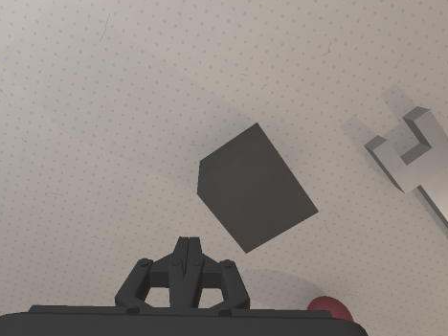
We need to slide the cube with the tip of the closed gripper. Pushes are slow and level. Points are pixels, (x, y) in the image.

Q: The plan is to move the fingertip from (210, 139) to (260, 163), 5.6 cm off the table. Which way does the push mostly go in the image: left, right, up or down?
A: right

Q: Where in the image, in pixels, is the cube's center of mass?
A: (251, 183)

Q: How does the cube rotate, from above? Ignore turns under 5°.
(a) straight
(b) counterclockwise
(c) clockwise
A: c
